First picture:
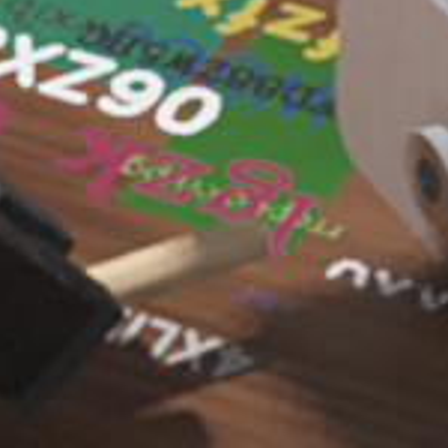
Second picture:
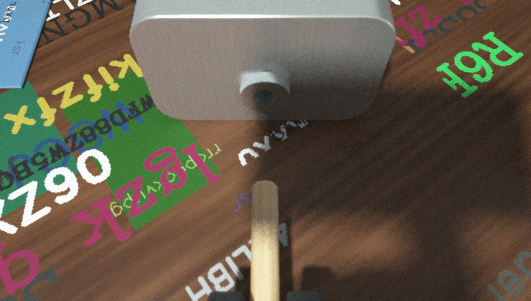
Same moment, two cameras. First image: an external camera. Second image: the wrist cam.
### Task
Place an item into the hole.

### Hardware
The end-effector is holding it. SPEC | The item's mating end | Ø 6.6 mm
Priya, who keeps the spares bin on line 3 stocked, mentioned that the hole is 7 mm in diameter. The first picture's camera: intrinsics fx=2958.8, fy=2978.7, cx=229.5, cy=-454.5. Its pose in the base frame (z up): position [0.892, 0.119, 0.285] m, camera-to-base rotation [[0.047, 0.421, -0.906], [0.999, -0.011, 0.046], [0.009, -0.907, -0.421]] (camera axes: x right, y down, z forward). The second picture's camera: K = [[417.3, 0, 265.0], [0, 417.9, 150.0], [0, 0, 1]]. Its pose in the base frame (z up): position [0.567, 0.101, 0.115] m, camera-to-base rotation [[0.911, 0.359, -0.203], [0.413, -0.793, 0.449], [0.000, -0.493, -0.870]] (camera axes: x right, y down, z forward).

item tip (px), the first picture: (263, 233)
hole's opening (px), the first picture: (428, 180)
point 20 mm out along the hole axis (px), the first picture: (309, 218)
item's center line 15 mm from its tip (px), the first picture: (170, 266)
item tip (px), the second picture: (264, 184)
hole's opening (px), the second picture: (264, 97)
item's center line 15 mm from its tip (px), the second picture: (264, 242)
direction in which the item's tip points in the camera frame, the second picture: [0.00, -0.89, 0.46]
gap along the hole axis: 0.027 m
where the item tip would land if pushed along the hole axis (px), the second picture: (264, 97)
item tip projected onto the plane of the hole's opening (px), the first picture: (428, 181)

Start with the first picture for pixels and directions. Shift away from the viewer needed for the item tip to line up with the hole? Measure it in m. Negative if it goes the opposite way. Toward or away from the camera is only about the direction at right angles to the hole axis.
0.000

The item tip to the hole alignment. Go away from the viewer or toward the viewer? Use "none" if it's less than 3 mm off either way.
none
